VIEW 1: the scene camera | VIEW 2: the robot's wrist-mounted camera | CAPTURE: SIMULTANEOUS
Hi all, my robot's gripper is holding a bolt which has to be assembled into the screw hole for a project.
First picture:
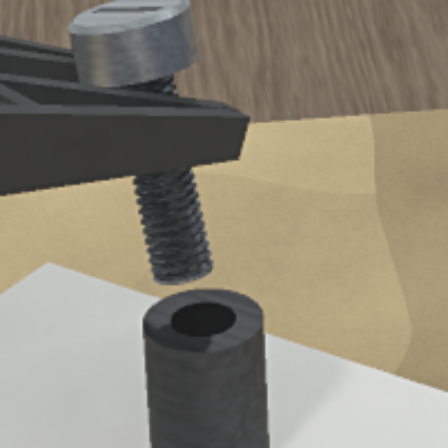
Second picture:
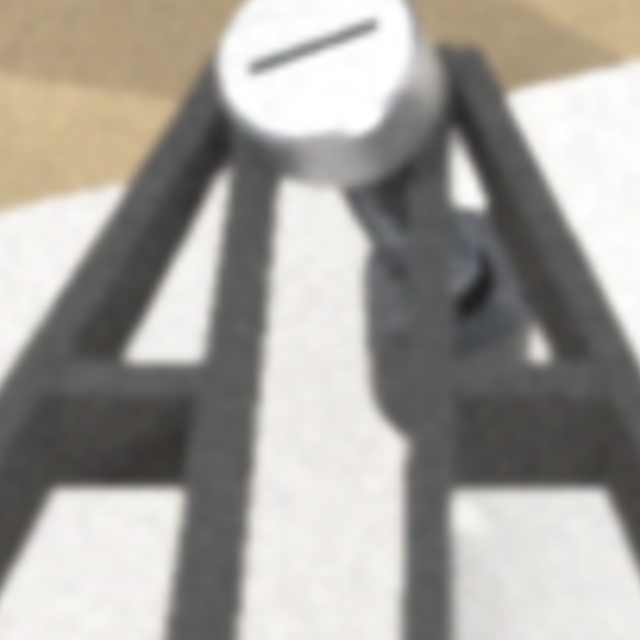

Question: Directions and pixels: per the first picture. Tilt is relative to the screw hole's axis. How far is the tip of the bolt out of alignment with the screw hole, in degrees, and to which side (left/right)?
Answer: 8 degrees, right
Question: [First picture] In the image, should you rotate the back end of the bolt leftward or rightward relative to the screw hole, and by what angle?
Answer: Rightward, 8°
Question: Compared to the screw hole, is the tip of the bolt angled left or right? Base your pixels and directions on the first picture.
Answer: Right.
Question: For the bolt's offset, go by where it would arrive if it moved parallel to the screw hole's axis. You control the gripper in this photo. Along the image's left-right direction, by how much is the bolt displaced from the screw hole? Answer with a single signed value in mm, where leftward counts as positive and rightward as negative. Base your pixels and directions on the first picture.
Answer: +2 mm
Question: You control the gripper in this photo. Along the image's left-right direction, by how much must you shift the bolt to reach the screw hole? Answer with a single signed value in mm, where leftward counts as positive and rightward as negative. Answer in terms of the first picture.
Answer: -2 mm
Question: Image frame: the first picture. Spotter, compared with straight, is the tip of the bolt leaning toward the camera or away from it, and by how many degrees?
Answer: Toward the camera, 12°
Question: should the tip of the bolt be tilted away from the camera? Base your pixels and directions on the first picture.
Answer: yes
